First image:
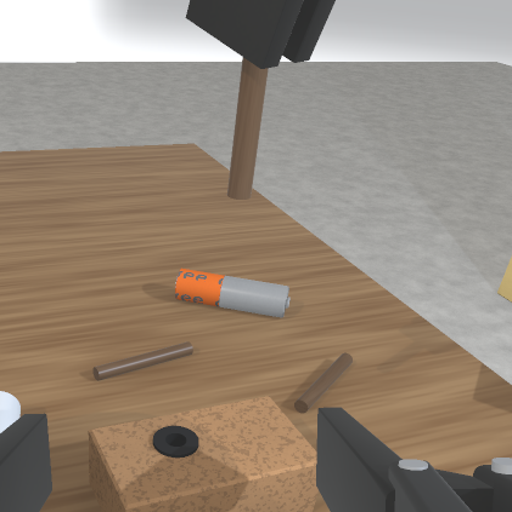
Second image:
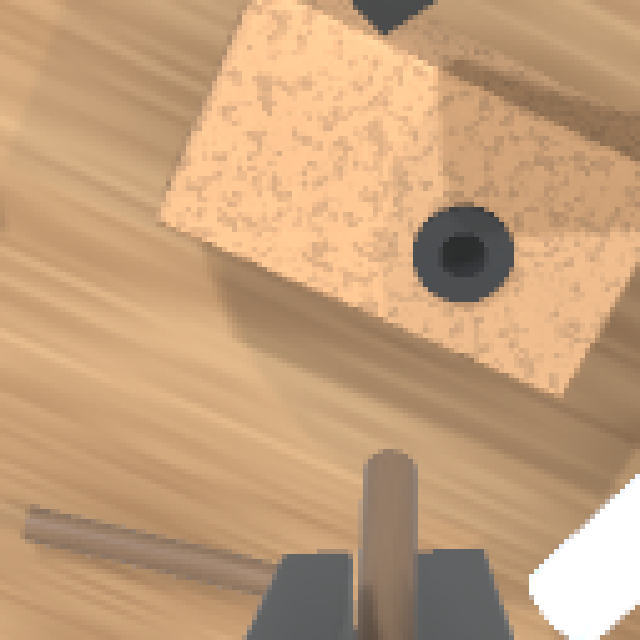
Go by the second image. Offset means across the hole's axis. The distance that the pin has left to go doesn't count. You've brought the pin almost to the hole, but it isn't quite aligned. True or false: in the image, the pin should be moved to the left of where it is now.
False

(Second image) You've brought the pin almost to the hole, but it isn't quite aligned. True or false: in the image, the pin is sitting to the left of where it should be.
True

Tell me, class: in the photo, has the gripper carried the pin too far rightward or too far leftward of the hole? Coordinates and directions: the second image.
It has carried it too far leftward.

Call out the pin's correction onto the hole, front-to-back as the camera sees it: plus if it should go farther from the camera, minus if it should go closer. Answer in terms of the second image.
+5.2 mm

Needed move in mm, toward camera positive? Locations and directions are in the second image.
-5.2 mm
